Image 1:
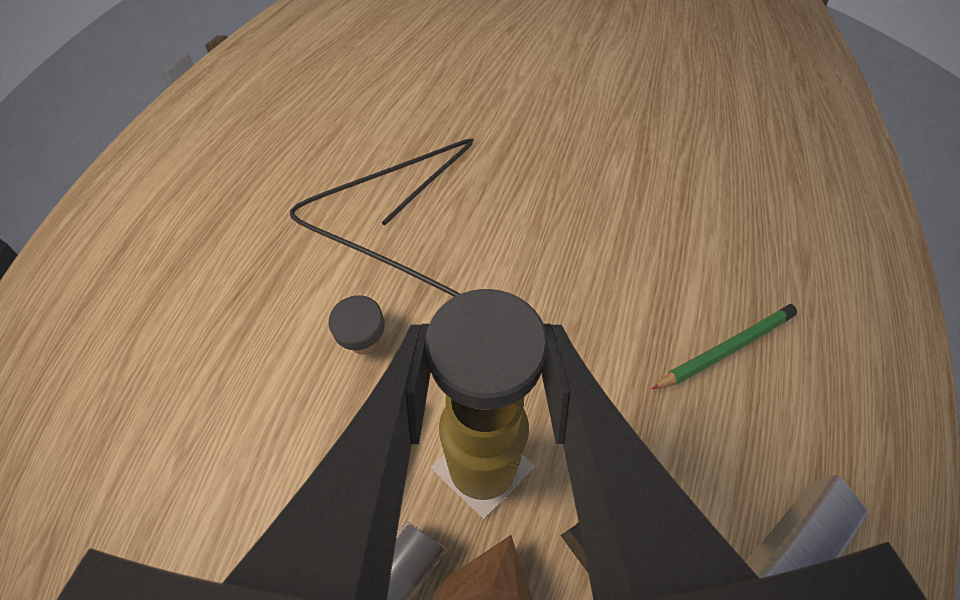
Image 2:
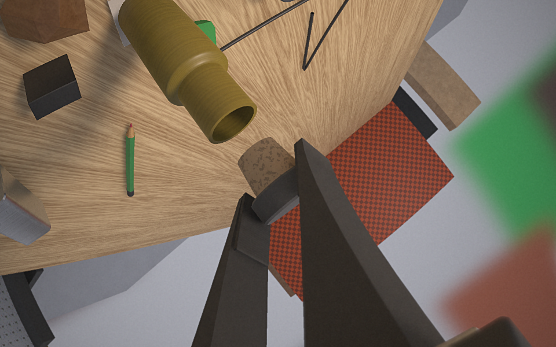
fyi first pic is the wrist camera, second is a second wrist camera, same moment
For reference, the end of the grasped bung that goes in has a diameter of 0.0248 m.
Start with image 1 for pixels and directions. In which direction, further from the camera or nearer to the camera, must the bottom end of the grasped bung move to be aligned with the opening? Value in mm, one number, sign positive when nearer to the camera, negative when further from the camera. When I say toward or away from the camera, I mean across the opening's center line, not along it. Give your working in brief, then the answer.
Image 1: leading end at (485, 380), opening at (484, 399)
Image 2: leading end at (255, 151), opening at (233, 124)
Let g be the gap along the axis, d the offset away from image 1's camera, and s the offset to the right in image 1
s ≈ 0.1 mm
In image 1 it looks 6.4 mm out along the axis: 0.35 g + 0.94 d = 6.4
In image 2 it looks 16.7 mm out along the axis: 0.91 g + 0.37 d + 0.17 s = 16.7
Solving: g = 18.3 mm, d = 0.0 mm
Answer: 0.0
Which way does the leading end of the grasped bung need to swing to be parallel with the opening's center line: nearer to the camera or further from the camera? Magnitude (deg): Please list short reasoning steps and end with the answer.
If it were straight, the grasped bung would be seen about 23° from end-on
It's seen about 22° from end-on
Its rear end leans 23 - 22 = 1° nearer to the camera, so its leading end points further from the camera
Answer: 1 degree nearer
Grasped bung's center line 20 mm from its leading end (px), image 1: (486, 355)
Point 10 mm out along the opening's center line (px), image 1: (485, 389)
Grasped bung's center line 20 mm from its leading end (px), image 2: (281, 184)
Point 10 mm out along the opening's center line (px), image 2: (245, 138)
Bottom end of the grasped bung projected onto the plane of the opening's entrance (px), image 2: (233, 124)
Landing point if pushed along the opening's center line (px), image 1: (485, 400)
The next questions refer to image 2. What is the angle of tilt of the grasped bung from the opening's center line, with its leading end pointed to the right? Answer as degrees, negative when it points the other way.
0
